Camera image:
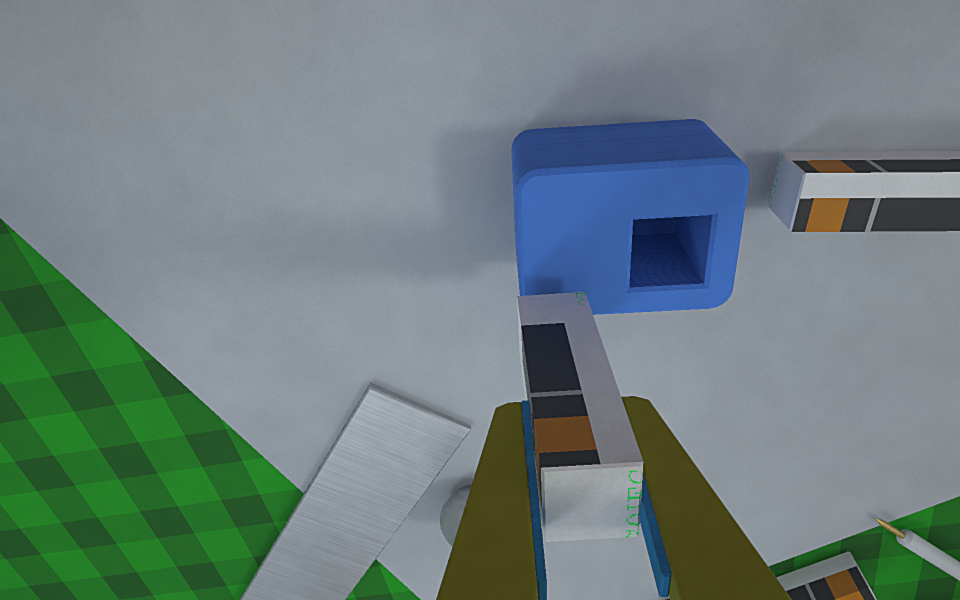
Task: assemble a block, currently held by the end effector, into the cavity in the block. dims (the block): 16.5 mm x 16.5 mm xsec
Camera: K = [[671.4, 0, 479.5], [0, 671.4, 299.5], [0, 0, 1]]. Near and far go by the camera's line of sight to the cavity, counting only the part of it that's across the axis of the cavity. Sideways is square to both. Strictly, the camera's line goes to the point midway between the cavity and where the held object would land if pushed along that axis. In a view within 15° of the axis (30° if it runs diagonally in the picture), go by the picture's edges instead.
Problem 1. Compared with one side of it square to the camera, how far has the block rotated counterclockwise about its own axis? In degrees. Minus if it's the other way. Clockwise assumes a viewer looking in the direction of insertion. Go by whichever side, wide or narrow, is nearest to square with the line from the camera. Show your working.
Across its tip, its midline runs from [520, 324] to [582, 320]
Square to the camera, that would run from [520, 329] to [582, 316]
So it's rolled about 10° clockwise
Final answer: -10
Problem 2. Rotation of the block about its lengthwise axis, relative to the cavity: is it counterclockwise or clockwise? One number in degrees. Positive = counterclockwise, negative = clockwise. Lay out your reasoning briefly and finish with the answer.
Across its tip, its midline runs from [520, 324] to [582, 320]
Matched to the cavity, that would run from [520, 324] to [582, 320]
So it's rolled about 0°
Final answer: 0
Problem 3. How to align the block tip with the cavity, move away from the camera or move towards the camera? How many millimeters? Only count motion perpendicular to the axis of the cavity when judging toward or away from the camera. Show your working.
Tip at [551, 322], cavity at [670, 254]
Gap along the axis ≈ 7.0 mm
Pushed straight in, it lands at [548, 308]
Its miss has a component of 14.5 px away from the camera
Scale that way ≈ 3.41 px/mm
Offset = 14.5 / 3.41 = 4.3 mm
Final answer: Towards, 4.3 mm
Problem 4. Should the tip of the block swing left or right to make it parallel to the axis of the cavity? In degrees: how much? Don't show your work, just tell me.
Right, 2°
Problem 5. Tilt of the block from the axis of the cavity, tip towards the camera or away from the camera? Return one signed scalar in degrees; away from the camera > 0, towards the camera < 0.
3
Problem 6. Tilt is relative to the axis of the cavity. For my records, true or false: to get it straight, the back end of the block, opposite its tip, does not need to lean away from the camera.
False
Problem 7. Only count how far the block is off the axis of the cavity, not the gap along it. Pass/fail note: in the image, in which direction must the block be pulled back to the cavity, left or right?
Right
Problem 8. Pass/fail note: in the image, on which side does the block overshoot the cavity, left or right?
Left
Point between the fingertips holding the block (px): [571, 407]
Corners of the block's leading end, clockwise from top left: [518, 296], [582, 292], [582, 347], [521, 351]
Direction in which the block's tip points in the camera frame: [-0.01, -0.45, 0.89]
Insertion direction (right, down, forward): [0.00, -0.51, 0.86]
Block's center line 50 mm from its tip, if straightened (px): [574, 470]
